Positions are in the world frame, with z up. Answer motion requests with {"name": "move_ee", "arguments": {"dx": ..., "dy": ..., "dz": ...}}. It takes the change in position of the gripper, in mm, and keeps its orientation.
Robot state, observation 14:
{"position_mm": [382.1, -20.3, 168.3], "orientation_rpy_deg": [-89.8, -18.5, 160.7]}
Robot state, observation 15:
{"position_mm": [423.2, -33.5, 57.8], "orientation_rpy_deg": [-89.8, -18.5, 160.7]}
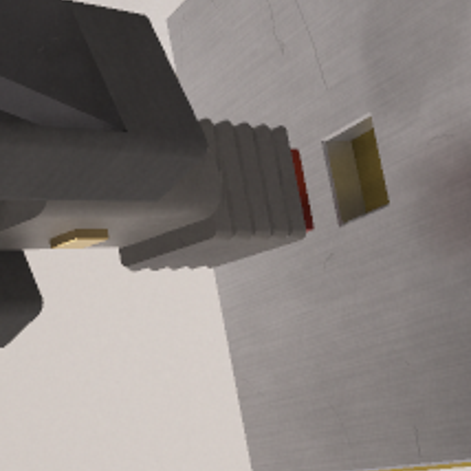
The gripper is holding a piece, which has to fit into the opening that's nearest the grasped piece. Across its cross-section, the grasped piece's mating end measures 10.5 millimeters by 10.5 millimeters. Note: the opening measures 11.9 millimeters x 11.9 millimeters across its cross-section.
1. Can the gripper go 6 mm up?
{"name": "move_ee", "arguments": {"dx": 0.0, "dy": 0.0, "dz": 6.0}}
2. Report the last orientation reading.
[-89.8, -18.5, 160.7]
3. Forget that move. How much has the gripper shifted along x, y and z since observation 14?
[41.1, -13.2, -110.5]
